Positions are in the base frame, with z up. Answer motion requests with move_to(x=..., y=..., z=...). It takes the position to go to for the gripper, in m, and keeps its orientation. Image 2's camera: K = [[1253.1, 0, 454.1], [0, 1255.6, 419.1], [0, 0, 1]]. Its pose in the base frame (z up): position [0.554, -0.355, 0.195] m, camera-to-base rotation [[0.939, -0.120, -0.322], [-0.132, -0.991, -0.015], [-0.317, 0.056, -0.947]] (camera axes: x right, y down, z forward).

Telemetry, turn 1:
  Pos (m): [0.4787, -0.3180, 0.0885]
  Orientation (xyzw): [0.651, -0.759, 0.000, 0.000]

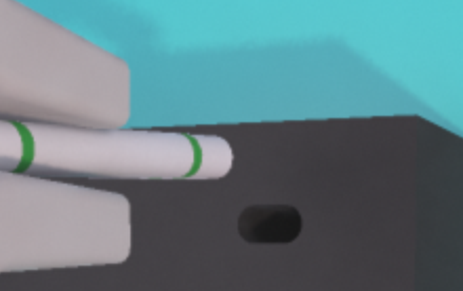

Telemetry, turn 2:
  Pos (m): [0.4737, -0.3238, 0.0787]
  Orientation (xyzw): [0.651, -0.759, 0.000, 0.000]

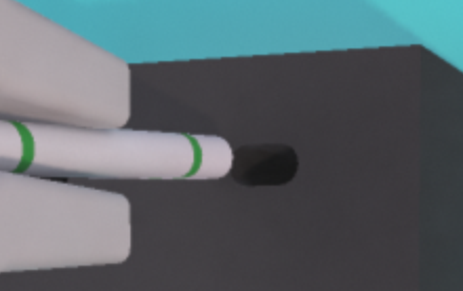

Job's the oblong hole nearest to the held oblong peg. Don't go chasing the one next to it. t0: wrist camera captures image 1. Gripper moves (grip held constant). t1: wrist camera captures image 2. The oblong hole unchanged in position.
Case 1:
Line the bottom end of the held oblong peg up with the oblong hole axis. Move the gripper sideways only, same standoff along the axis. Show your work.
Now at [0.4737, -0.3238, 0.0787]
Move by [0.0053, -0.0009, 0.0000]
x: 0.4737 + 0.0053 = 0.4790
y: -0.3238 - 0.0009 = -0.3247
z: 0.0787 + 0.0000 = 0.0787
Answer: move_to(x=0.4790, y=-0.3247, z=0.0787)
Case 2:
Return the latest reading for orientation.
[0.651, -0.759, 0.000, 0.000]
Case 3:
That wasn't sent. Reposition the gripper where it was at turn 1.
move_to(x=0.4787, y=-0.3180, z=0.0885)
